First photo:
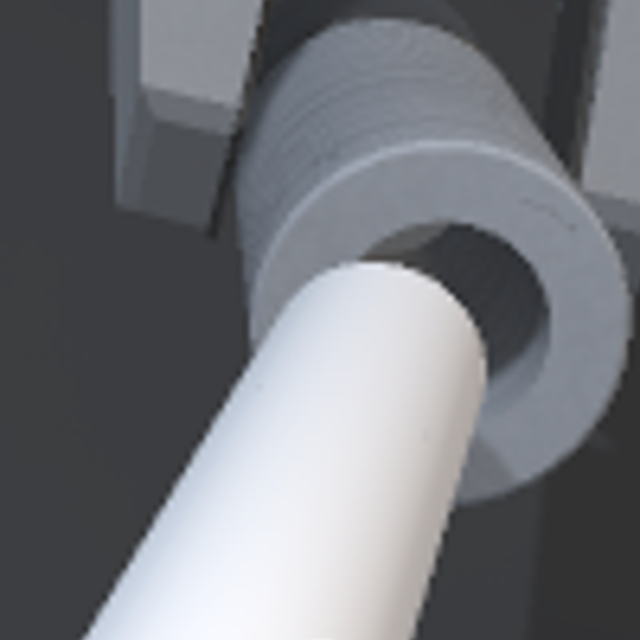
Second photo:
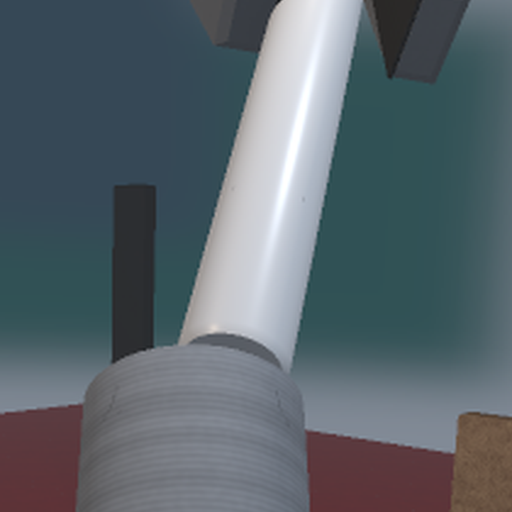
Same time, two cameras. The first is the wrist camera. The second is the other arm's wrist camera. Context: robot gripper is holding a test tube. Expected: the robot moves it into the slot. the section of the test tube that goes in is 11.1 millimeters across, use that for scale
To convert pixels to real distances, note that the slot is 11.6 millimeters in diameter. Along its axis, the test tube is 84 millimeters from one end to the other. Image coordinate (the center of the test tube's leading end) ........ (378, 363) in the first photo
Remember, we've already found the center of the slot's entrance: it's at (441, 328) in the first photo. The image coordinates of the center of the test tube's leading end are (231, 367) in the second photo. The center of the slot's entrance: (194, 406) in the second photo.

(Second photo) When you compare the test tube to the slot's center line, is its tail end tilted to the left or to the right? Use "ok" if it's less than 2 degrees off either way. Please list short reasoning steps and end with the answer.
Tip at (231, 367)
50 mm back along its center line: (306, 52)
If it were straight, that would be at (225, 25)
The difference has a component of 81.9 px to the right
At about 8.21 px/mm, that's 81.9 / 8.21 = 10.0 mm
Its tail end leans asin(10.0 / 50) = 12° that way, so its tip points to the left
=> Right

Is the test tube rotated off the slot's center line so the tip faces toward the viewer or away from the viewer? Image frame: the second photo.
Toward

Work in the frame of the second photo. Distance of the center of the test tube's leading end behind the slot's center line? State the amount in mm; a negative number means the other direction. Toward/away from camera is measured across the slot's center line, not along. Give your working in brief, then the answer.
The second photo: tip at (231, 367), slot at (194, 406)
The first photo: tip at (378, 363), slot at (441, 328)
Let g be the gap along the axis, d the offset away from the second photo's camera, and s the offset to the right in the second photo
s ≈ 3.5 mm
In the second photo it looks 3.8 mm out along the axis: 0.84 g - 0.54 d + 0.01 s = 3.8
In the first photo it looks 0.6 mm out along the axis: 0.3 g + 0.8 d - 0.53 s = 0.6
Solving: g = 5.2 mm, d = 1.1 mm
=> 1.1
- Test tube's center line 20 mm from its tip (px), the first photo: (317, 500)
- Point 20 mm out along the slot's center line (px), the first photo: (486, 453)
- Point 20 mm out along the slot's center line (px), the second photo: (195, 241)
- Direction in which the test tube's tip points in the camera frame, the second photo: [-0.16, 0.83, -0.54]
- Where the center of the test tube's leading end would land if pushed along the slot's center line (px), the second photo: (232, 413)
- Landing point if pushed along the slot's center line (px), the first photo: (370, 334)
